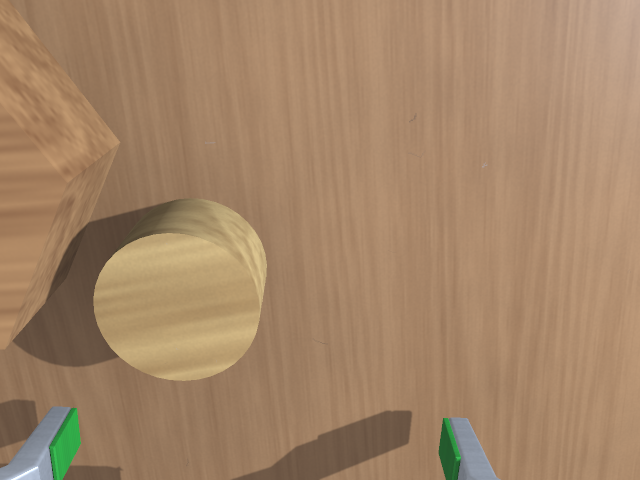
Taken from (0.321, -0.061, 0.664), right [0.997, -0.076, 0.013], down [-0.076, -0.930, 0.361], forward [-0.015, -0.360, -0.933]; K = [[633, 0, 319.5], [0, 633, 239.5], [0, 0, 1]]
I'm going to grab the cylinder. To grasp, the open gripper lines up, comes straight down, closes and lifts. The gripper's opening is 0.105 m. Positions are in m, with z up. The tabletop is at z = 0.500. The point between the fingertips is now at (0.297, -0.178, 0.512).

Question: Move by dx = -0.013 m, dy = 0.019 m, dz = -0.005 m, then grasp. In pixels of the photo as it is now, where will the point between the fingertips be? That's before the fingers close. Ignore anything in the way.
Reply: (210, 368)

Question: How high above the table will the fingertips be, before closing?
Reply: 0.007 m

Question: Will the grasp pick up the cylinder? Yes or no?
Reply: No
